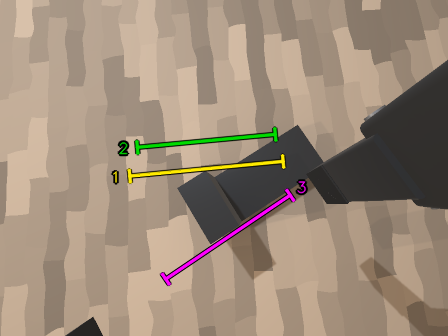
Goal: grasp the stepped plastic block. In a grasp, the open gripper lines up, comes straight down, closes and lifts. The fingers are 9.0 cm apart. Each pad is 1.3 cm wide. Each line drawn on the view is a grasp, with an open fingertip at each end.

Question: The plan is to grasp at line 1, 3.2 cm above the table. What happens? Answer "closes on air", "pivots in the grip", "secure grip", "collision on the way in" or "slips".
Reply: slips
